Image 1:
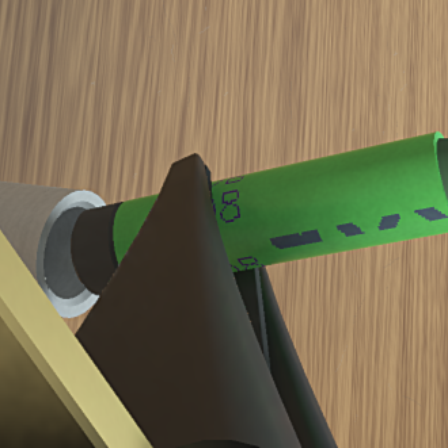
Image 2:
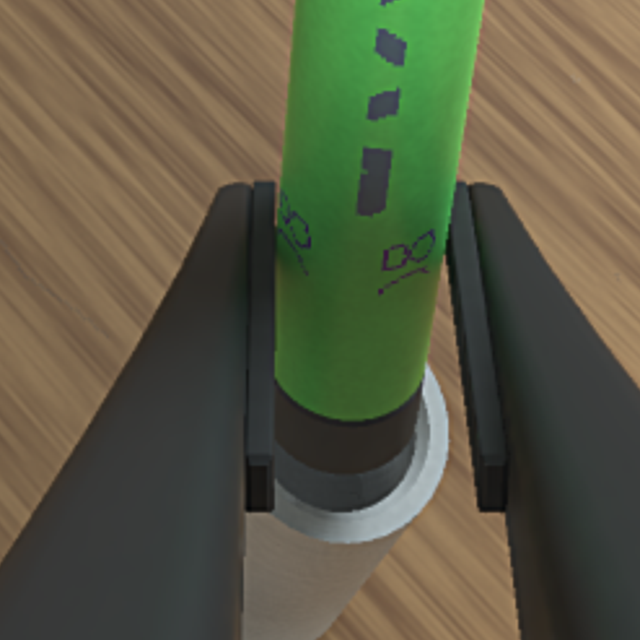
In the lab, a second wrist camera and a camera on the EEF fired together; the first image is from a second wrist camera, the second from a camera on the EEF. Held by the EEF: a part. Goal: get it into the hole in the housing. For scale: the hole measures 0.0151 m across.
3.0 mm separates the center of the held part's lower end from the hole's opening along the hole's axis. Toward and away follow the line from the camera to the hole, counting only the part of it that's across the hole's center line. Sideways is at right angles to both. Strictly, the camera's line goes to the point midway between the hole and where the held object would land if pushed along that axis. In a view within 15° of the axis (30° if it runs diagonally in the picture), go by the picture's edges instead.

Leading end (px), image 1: [90, 252]
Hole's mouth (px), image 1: [77, 253]
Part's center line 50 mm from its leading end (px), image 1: [374, 195]
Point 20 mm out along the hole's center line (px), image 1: [174, 268]
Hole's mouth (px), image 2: [338, 421]
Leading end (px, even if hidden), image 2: [339, 409]
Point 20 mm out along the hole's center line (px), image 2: [386, 342]
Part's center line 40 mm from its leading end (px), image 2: [377, 99]
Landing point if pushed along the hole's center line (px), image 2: [333, 420]
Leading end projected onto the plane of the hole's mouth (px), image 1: [76, 250]
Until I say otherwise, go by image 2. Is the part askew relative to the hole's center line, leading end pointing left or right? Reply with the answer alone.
Right
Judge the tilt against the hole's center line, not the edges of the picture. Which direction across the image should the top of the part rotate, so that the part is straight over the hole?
Right
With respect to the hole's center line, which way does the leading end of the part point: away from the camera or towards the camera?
Towards
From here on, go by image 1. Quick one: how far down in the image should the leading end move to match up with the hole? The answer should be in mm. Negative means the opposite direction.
0.4
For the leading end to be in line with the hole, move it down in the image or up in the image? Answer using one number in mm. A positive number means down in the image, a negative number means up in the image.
0.4
